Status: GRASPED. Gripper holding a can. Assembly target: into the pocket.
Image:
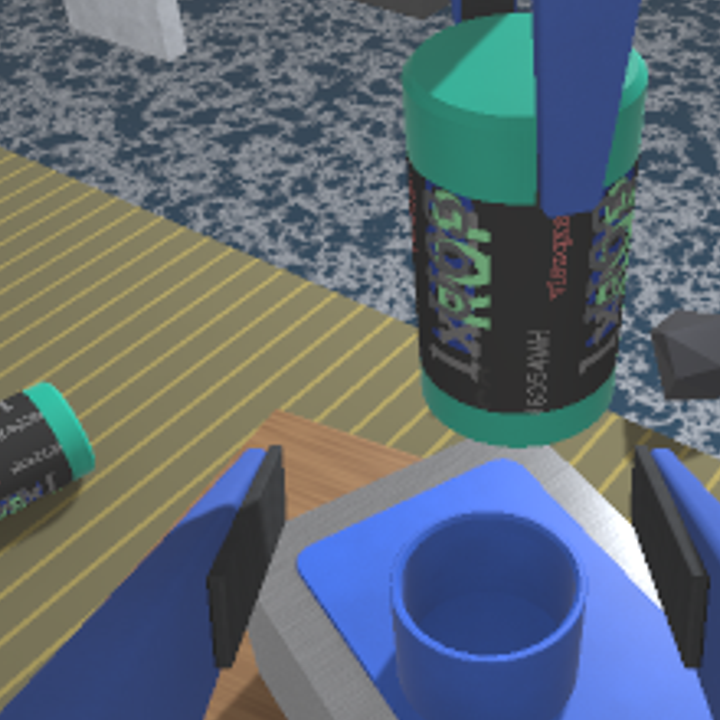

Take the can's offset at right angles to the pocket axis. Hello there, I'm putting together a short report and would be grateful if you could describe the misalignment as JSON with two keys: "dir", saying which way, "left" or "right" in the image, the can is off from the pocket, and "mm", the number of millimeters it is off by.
{"dir": "right", "mm": 7.3}
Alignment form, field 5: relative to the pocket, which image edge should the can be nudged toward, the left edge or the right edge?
Left edge
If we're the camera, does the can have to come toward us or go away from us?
toward us
